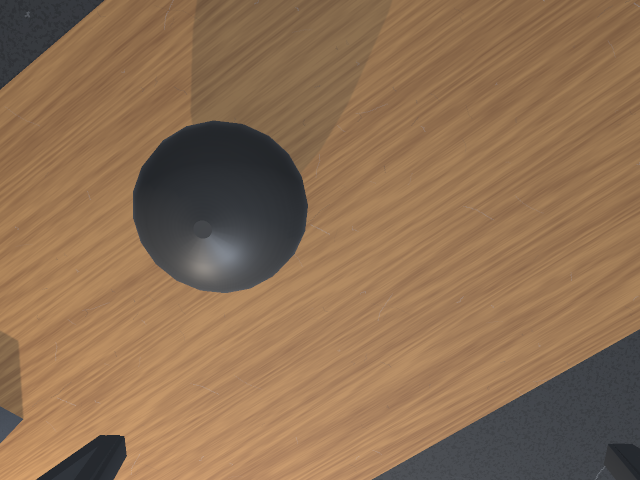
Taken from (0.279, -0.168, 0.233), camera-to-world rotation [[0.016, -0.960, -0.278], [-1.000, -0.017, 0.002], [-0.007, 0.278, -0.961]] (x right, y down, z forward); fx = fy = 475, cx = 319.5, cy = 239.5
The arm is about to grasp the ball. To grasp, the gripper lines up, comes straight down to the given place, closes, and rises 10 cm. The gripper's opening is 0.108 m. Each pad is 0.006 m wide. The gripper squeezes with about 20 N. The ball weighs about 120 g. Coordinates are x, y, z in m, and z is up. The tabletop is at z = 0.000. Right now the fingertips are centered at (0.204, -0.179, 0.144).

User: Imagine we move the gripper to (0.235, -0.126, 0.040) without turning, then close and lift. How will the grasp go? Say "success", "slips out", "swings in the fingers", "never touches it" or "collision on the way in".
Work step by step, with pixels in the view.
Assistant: Open fingertips: (90, 208) and (349, 212)
Their height above the table: 0.040 m
Way in: clear.
The fingers overlap it by 0.032 m from their tips.
Width at the pads: 0.070 m
Once gripped, the pads press on it about 10° from head-on.
Weight: about 120 g
Center of mass: (223, 207), 0.002 m horizontally from the middle of where it's gripped
The pads can hold that.
Answer: success
